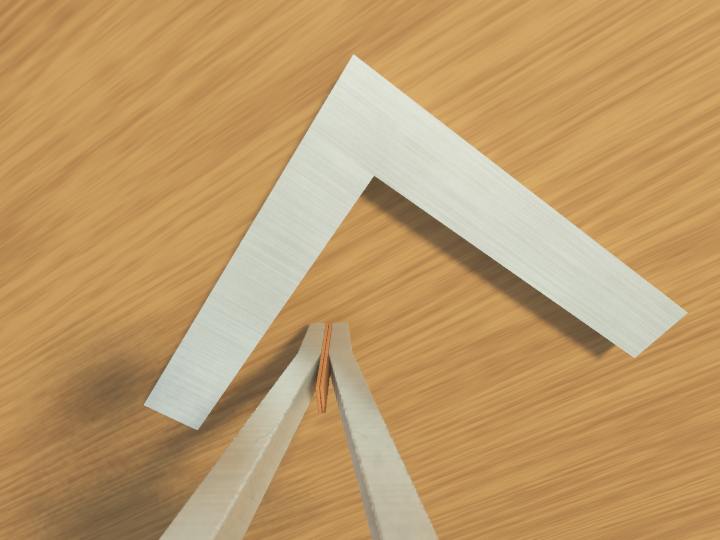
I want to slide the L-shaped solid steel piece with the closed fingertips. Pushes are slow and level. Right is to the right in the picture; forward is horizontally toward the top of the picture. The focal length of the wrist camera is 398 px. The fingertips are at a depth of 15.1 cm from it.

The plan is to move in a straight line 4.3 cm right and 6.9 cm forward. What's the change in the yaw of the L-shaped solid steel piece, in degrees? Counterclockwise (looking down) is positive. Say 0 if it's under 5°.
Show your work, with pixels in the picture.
The push goes from (329, 334) to (461, 144).
In the picture, it goes mostly up.
The center of mass is at (381, 261).
The push's line passes through the center of mass.
Pushing up, through the center of mass, slides it with almost no turn.
Answer: 0

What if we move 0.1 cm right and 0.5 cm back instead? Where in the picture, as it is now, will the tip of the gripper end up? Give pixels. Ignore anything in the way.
(331, 345)
